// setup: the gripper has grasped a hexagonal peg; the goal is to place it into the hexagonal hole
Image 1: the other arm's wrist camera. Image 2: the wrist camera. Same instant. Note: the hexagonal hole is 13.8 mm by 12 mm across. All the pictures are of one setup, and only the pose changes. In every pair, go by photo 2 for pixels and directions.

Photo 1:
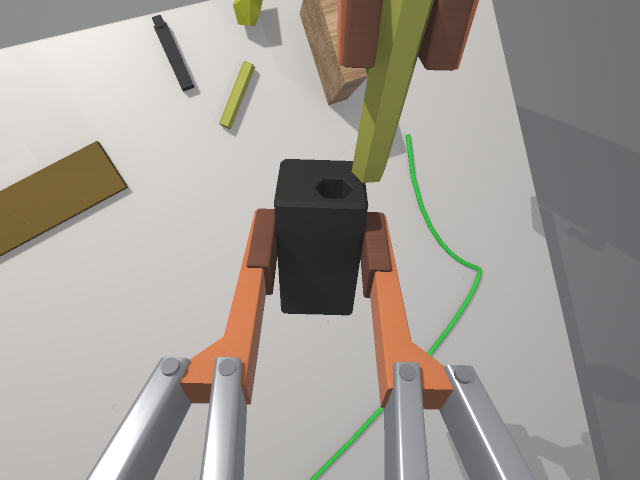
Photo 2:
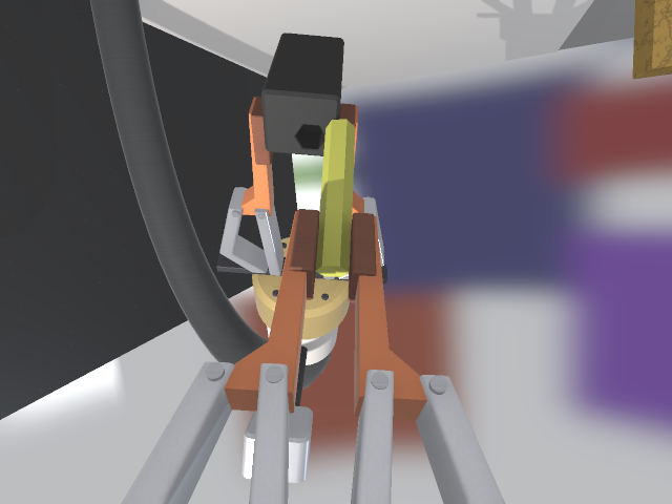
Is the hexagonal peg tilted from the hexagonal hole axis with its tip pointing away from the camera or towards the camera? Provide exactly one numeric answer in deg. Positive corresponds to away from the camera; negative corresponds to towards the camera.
-19
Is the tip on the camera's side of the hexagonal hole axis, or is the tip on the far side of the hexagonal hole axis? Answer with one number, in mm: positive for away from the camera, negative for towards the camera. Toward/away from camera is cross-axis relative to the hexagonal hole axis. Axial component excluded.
-8.0
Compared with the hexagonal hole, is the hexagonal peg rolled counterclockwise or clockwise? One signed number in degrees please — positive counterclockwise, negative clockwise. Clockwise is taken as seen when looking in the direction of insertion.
8

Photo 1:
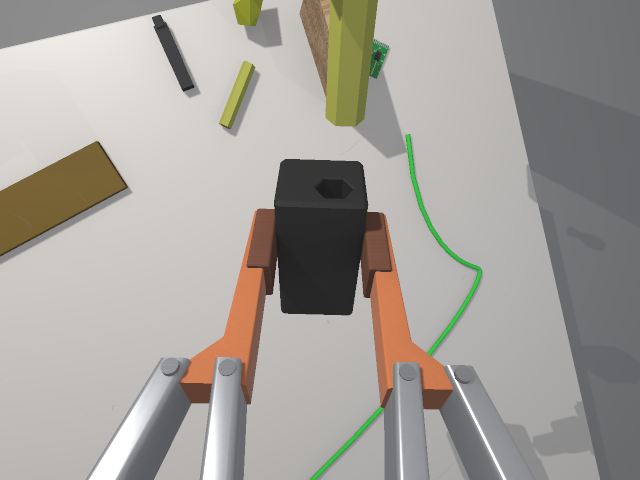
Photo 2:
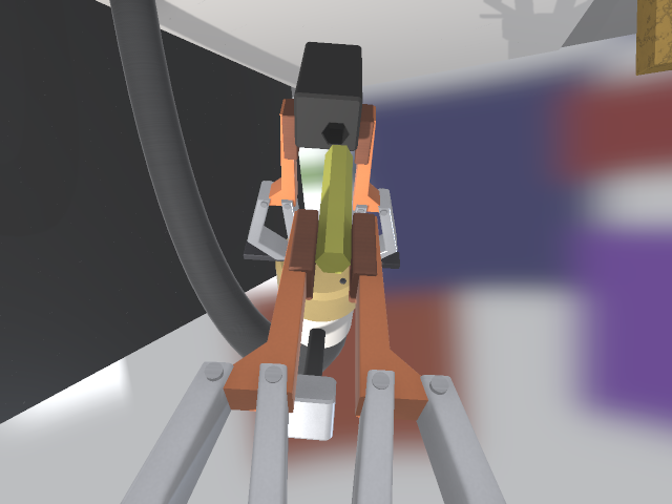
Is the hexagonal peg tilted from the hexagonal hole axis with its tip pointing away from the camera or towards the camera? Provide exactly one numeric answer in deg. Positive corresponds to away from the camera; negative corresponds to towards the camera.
0
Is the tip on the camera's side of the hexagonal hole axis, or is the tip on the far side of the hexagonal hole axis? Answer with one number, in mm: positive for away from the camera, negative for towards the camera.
-4.2
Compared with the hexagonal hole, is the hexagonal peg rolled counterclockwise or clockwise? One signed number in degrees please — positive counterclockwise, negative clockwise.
0
